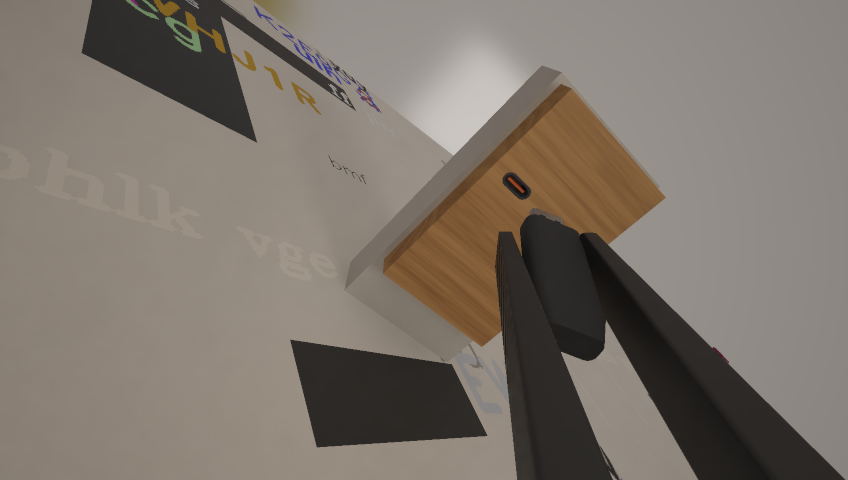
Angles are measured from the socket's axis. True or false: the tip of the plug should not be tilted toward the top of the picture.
True
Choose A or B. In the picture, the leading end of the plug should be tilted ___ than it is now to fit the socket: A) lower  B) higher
A
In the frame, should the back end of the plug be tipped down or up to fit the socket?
up
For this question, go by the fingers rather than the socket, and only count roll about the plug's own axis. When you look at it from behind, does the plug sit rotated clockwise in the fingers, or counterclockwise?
clockwise
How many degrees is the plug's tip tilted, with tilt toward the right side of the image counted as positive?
11°
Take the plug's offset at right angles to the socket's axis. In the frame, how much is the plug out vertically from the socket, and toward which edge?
2.7 mm, toward the top edge
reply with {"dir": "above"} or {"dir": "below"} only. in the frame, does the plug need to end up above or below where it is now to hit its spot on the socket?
{"dir": "below"}
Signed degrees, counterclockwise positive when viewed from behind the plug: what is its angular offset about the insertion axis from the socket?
+23
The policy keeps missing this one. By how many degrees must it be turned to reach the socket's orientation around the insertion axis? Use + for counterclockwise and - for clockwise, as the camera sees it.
-23°
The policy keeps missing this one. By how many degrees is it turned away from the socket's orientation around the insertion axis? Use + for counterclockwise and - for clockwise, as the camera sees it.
23°
